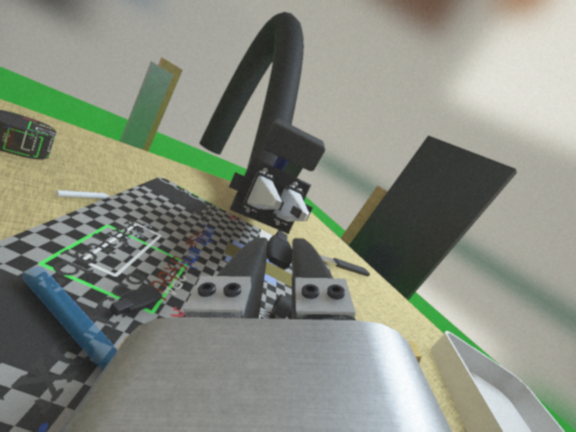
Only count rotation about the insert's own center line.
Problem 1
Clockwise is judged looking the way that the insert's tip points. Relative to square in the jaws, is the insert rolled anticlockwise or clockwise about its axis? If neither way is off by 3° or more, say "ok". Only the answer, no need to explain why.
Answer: clockwise

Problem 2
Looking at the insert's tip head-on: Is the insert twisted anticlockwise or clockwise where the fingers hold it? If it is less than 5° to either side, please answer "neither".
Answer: anticlockwise

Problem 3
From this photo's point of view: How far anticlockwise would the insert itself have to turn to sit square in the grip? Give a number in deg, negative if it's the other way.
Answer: 30

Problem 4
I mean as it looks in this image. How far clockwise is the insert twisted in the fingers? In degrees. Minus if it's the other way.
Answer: 30
